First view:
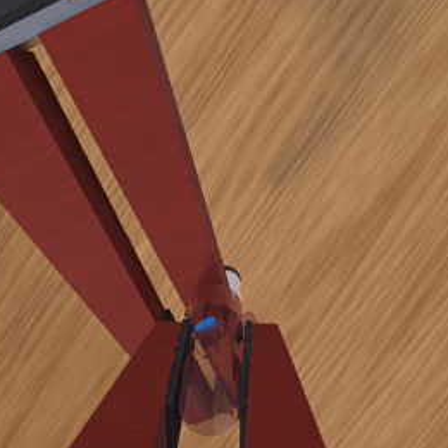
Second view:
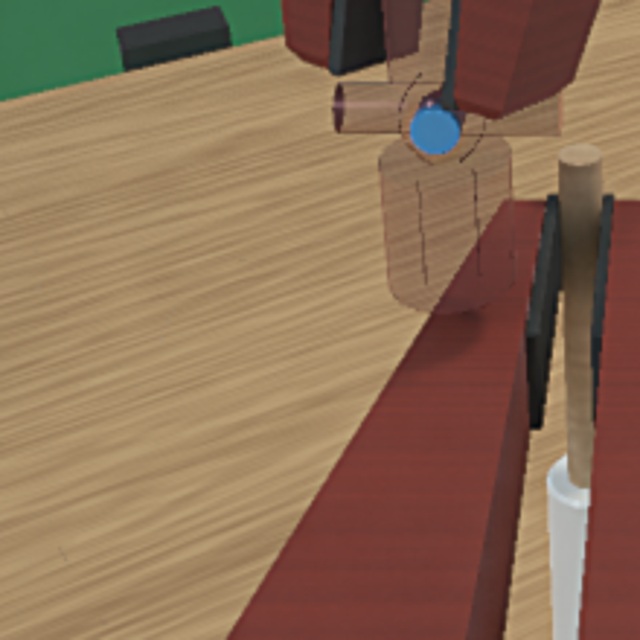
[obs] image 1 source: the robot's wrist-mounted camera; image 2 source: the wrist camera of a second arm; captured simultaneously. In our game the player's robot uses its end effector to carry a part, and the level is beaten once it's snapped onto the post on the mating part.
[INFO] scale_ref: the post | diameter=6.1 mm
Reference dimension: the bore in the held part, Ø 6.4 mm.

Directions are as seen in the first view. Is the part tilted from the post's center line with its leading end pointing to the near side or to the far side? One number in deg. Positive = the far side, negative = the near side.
0
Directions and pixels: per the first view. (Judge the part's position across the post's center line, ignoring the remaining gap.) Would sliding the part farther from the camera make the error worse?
No
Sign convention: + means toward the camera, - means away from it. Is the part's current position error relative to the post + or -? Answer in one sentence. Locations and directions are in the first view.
The error is +.
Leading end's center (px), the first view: (215, 310)
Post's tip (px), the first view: (223, 423)
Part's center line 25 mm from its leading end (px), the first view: (213, 347)
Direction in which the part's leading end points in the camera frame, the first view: [-0.03, -0.16, 0.99]
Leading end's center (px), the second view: (452, 278)
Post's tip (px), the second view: (580, 154)
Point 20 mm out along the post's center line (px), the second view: (576, 18)
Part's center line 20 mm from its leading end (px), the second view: (442, 121)
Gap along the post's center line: 0 mm
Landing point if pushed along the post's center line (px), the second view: (452, 279)
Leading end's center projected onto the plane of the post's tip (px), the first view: (215, 309)
